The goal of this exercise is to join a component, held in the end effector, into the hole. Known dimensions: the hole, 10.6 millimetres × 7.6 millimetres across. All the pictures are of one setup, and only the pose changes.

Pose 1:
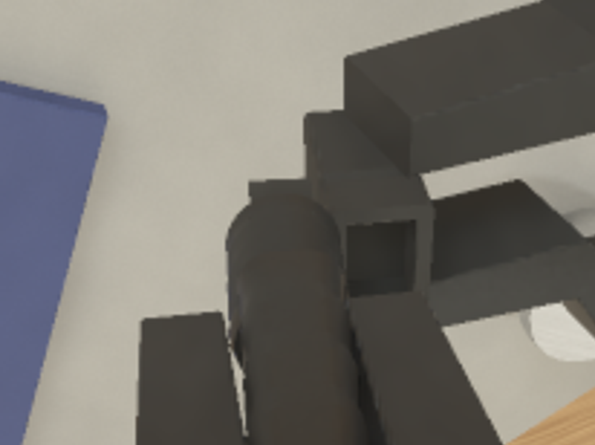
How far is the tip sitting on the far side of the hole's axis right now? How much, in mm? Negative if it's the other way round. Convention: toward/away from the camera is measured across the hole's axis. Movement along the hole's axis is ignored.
-9
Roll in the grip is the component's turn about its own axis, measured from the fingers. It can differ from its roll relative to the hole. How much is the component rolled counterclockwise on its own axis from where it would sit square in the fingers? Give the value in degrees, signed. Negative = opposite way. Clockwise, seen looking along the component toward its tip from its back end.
0
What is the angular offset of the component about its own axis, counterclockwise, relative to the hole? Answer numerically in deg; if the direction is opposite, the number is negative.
0
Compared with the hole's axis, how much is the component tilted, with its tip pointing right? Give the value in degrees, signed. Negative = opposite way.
3
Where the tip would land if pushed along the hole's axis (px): (280, 215)
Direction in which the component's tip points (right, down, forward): [-0.08, -0.72, 0.69]

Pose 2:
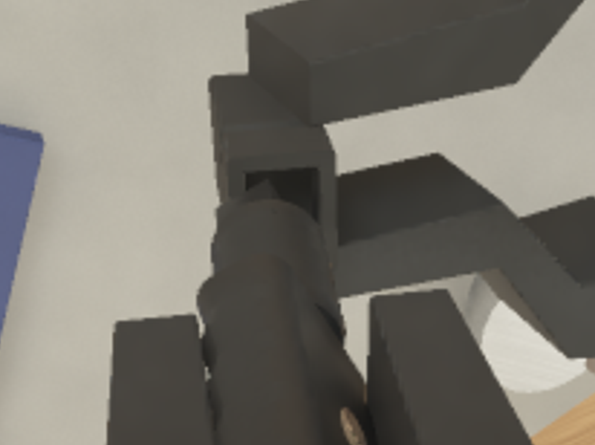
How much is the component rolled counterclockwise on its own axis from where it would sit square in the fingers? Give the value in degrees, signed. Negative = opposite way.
27
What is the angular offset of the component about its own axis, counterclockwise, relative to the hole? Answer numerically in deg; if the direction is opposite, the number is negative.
27
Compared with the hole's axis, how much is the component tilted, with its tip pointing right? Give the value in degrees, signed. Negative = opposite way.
2
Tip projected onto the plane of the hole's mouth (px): (262, 220)
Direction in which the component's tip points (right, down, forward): [-0.13, -0.69, 0.71]

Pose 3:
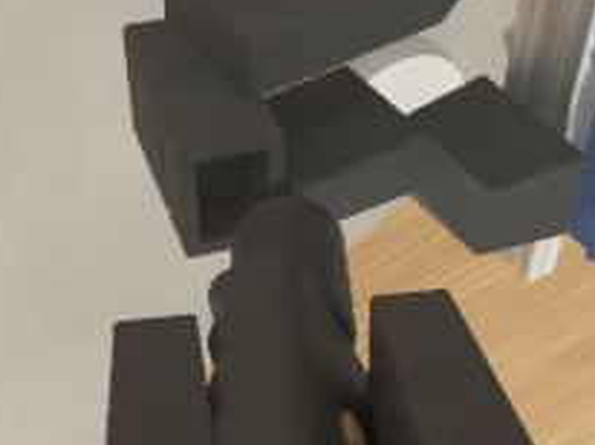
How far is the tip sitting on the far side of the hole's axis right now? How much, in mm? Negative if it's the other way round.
2
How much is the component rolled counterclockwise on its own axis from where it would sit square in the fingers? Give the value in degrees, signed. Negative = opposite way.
26
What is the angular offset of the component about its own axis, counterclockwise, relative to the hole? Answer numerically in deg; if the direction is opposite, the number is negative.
27
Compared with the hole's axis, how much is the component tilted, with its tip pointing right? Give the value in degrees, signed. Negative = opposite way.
12
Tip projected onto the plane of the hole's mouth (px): (271, 191)
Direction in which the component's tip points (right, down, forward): [-0.06, -0.70, 0.71]

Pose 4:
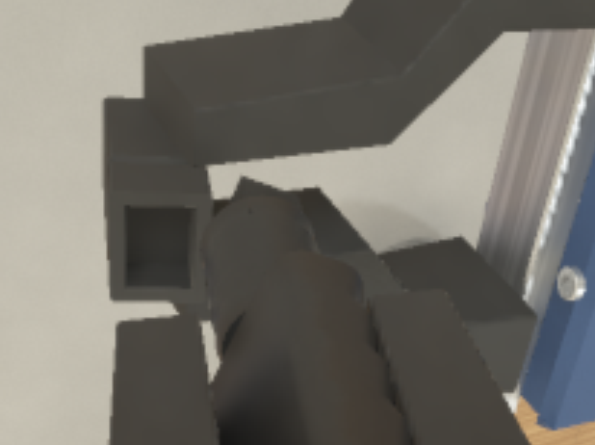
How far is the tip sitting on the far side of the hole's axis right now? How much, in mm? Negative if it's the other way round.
-7
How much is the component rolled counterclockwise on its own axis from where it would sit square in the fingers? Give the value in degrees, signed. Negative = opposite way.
-26
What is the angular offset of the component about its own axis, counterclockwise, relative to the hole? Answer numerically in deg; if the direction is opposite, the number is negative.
-19
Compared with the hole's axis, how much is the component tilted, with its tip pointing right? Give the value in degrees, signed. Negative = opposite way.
0
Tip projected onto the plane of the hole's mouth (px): (242, 179)
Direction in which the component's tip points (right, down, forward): [-0.16, -0.70, 0.69]

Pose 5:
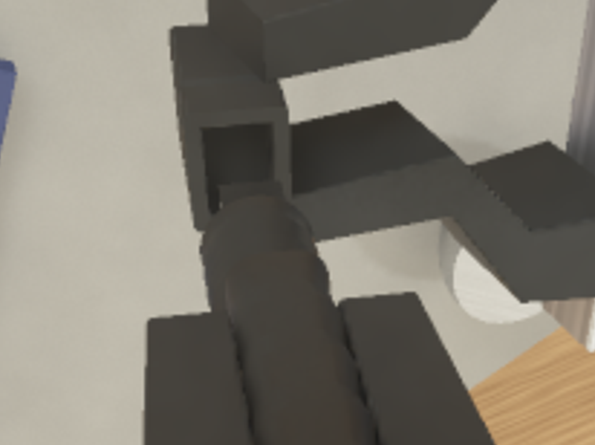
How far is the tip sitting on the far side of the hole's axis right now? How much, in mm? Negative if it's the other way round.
0
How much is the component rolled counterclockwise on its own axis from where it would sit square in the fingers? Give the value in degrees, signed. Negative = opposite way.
0
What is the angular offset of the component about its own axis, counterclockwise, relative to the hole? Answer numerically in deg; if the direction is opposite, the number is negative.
0
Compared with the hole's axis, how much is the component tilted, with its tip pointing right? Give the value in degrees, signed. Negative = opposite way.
0
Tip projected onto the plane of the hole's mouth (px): (240, 171)
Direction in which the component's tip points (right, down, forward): [-0.16, -0.70, 0.69]

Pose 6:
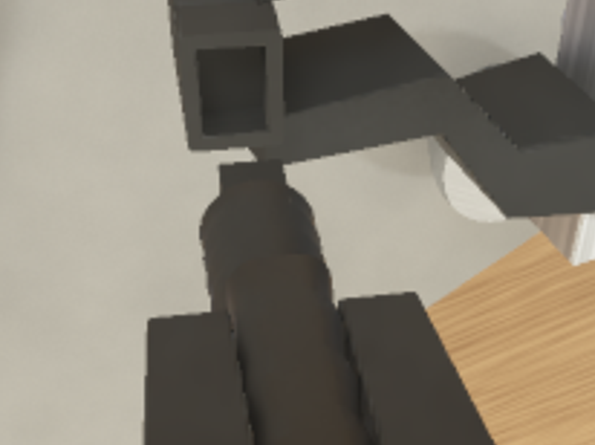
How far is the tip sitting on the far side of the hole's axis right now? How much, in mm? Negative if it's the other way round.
0
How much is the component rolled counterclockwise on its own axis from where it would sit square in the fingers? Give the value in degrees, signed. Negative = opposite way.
0
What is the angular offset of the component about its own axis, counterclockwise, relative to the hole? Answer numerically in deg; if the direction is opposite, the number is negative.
0
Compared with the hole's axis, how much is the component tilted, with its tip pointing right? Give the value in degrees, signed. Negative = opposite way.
0
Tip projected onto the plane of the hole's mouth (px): (230, 95)
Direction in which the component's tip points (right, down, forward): [-0.16, -0.77, 0.61]

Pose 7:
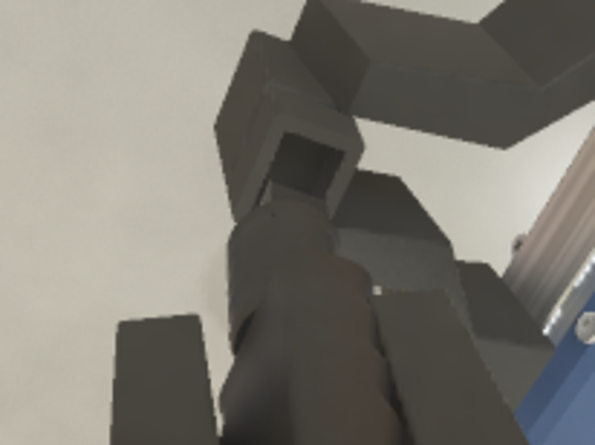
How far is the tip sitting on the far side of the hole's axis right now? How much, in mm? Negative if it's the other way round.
-4
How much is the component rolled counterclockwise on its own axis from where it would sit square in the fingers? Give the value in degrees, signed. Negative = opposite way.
-24
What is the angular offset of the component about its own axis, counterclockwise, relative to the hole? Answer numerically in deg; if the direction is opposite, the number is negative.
1
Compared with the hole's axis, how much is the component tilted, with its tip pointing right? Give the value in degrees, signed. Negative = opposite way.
4
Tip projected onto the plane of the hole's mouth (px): (264, 163)
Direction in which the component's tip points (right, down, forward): [-0.08, -0.68, 0.72]

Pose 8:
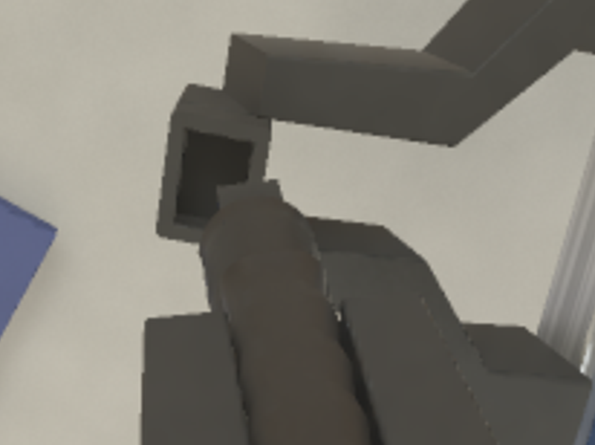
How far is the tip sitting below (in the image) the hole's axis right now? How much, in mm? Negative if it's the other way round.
1
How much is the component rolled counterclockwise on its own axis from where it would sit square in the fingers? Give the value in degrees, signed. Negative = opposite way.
3
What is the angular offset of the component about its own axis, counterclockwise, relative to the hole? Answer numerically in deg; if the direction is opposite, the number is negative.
17
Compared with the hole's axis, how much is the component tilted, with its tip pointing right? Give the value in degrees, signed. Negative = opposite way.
-7
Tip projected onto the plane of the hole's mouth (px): (253, 194)
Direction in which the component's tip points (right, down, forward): [-0.16, -0.70, 0.69]
